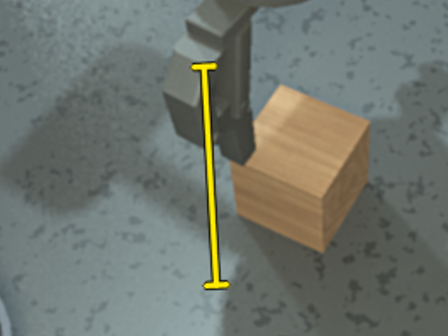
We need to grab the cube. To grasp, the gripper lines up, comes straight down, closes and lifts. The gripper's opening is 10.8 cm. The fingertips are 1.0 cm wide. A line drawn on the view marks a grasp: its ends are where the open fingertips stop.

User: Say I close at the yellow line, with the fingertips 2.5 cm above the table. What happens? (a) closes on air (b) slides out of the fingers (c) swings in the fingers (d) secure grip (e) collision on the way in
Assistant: a
